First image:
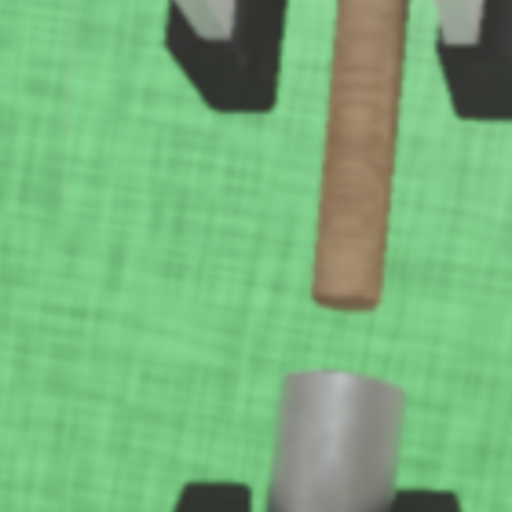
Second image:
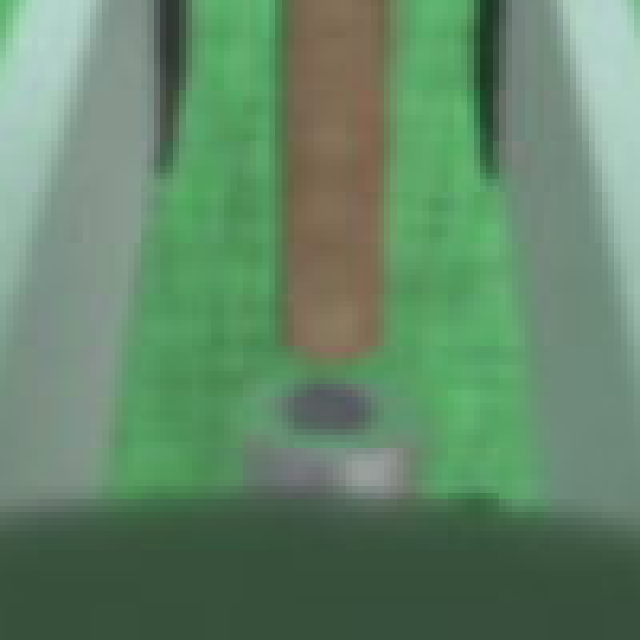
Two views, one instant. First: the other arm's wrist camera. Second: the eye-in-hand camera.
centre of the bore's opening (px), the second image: (326, 406)
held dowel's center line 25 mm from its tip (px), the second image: (332, 27)
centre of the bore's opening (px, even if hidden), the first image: (344, 384)
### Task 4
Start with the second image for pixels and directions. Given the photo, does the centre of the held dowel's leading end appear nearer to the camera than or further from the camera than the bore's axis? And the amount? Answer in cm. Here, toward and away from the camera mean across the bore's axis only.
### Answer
nearer, 0.41 cm
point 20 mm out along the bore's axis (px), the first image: (367, 204)
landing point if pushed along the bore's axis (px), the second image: (324, 433)
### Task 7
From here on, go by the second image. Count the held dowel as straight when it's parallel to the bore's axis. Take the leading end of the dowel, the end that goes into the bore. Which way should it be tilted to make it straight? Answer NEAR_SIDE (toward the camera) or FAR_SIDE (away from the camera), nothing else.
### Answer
NEAR_SIDE
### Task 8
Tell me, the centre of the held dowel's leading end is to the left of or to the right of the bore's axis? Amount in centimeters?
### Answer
left, 0.01 cm
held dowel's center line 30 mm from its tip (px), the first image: (372, 15)
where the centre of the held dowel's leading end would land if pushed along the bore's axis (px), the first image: (336, 375)
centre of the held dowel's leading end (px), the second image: (327, 341)
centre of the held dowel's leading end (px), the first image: (345, 307)
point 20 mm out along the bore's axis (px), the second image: (333, 158)
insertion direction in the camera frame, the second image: [-0.03, 0.92, 0.38]
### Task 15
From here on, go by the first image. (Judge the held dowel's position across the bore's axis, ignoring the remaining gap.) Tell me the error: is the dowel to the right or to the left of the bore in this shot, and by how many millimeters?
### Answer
To the left, 1.0 millimeters
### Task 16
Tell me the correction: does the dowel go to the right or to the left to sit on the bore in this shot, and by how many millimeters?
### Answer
To the right, 1.0 millimeters
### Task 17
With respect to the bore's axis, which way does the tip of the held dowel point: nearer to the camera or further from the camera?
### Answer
further
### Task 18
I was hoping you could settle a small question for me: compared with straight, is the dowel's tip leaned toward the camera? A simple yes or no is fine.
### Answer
No
